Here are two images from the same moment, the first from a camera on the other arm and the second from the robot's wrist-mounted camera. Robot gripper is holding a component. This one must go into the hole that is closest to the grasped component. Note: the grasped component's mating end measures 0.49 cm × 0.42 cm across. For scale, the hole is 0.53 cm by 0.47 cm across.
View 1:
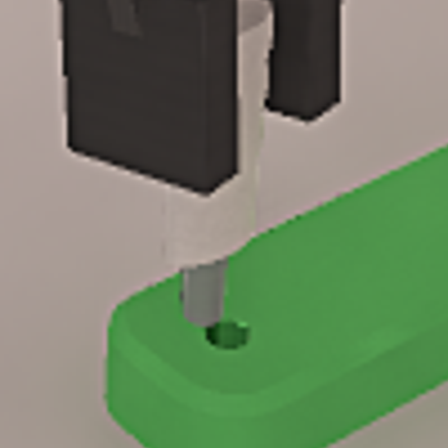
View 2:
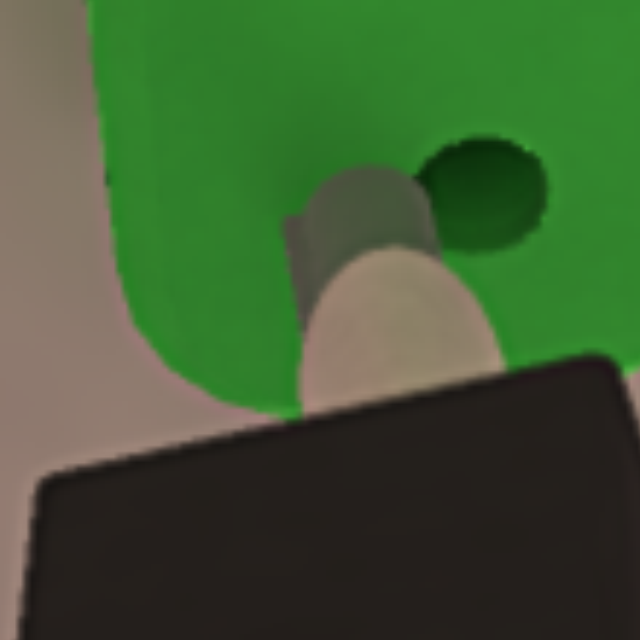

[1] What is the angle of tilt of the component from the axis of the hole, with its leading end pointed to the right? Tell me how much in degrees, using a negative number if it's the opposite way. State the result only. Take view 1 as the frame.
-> 0

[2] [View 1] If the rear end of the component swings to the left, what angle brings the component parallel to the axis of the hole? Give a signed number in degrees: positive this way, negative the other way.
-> 0

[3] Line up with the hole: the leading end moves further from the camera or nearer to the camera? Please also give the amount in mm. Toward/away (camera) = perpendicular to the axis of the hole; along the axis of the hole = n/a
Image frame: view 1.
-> 2.6 mm nearer

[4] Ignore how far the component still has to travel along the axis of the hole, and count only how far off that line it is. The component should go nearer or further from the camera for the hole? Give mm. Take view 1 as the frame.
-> Nearer, 2.6 mm.

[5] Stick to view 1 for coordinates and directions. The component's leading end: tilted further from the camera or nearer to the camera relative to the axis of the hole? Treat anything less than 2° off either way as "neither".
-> neither
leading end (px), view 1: (202, 313)
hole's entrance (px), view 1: (227, 333)
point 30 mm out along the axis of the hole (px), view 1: (250, 84)
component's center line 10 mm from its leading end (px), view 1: (208, 235)
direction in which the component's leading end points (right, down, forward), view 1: [0.02, 0.82, 0.58]
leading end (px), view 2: (366, 214)
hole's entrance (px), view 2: (478, 197)
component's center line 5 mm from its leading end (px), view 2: (385, 309)
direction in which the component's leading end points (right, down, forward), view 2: [-0.14, -0.44, 0.89]
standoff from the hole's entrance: 0.2 mm
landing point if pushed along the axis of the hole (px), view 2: (365, 211)
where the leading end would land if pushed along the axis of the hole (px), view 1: (202, 314)

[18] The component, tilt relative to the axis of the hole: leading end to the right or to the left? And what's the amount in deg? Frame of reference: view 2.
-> 0°

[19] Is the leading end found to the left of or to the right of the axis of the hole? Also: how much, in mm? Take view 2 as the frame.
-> 3.7 mm left

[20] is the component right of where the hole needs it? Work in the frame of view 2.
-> no
